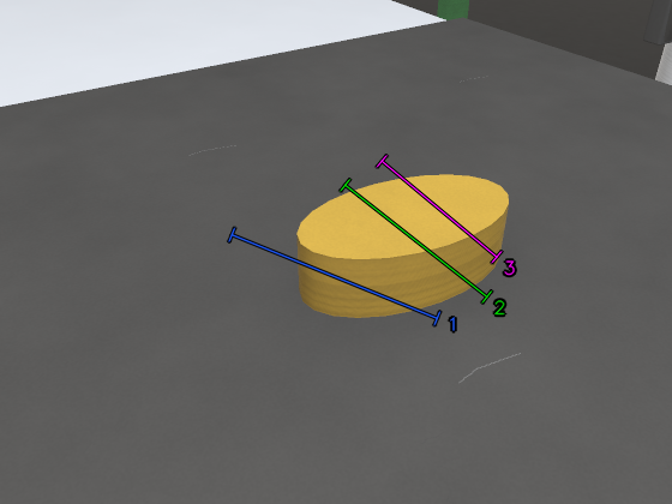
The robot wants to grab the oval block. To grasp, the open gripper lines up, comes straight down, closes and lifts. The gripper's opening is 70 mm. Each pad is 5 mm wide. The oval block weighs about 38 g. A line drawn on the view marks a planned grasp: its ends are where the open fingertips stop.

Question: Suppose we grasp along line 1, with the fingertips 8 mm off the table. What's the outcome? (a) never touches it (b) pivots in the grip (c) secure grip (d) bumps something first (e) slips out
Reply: e
